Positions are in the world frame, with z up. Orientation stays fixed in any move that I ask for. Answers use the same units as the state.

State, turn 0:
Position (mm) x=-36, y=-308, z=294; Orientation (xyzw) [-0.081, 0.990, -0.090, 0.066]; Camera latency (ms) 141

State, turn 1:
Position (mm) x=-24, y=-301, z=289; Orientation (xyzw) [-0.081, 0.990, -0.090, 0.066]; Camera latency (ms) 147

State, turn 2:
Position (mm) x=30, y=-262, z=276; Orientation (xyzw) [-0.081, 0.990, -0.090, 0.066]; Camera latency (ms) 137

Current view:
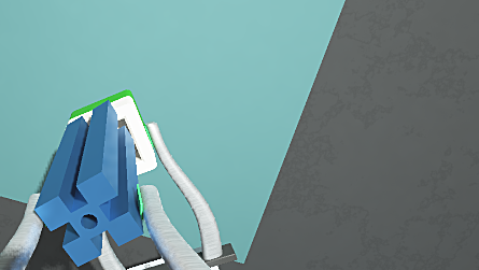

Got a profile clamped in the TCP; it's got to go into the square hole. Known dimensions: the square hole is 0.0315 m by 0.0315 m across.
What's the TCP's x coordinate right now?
30 mm
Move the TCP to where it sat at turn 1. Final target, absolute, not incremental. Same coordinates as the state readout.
x=-24, y=-301, z=289
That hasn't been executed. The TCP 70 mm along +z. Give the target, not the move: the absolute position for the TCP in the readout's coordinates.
x=30, y=-262, z=346
